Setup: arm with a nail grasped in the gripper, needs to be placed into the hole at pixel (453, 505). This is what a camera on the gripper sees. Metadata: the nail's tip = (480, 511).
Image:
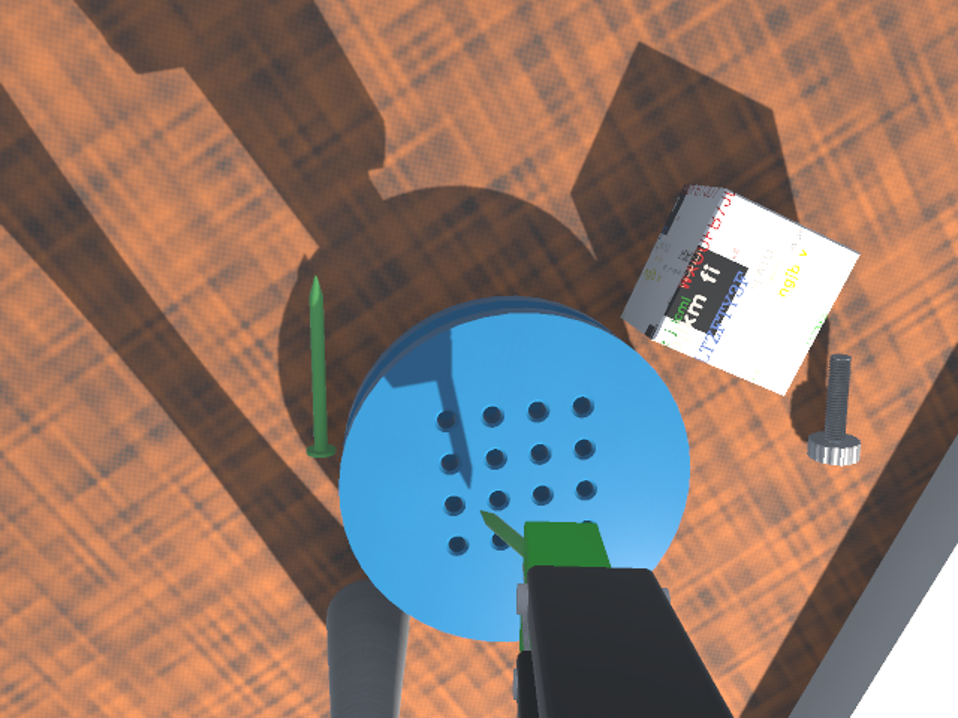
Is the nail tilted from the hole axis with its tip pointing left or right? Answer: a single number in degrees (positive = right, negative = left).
-21
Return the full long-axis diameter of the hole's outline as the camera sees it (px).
18 px
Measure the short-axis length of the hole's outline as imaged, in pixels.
16 px
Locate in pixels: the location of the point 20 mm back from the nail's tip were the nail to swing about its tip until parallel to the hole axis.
(491, 549)
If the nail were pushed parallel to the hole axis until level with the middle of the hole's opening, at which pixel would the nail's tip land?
(479, 504)
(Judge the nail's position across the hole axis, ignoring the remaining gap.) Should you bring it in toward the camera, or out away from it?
In toward the camera
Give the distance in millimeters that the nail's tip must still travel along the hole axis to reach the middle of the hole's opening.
4 mm
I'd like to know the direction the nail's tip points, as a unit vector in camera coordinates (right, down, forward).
[-0.48, -0.24, 0.85]
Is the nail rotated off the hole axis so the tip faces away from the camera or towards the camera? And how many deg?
Towards, 5 deg
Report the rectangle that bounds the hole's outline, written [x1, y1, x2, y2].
[444, 496, 462, 513]
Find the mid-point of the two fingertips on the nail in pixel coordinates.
(557, 585)
